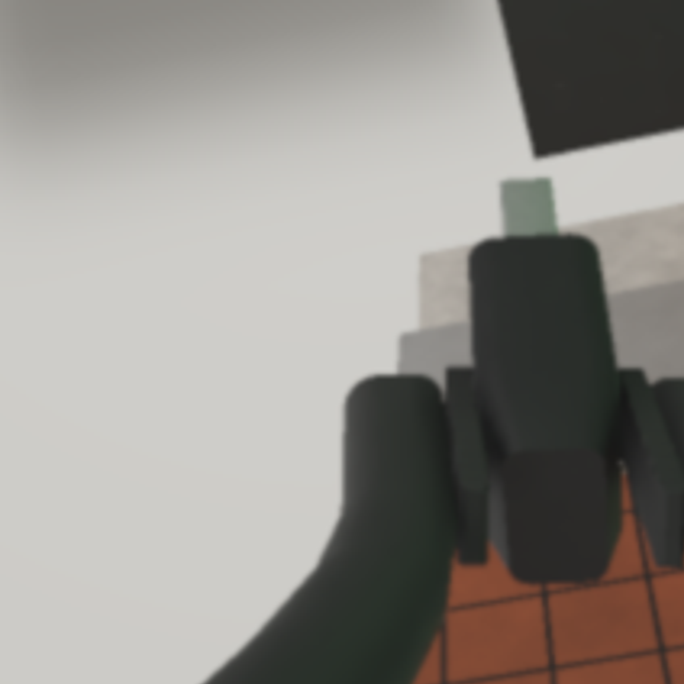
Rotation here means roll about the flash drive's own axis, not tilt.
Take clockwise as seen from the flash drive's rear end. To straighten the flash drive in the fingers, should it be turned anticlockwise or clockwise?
Clockwise
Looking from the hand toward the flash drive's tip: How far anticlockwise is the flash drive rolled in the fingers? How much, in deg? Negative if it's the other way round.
6
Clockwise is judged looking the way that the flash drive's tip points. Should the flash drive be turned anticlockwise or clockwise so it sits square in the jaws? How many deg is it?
6° clockwise
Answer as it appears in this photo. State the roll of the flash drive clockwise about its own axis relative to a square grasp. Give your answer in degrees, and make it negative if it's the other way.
-6
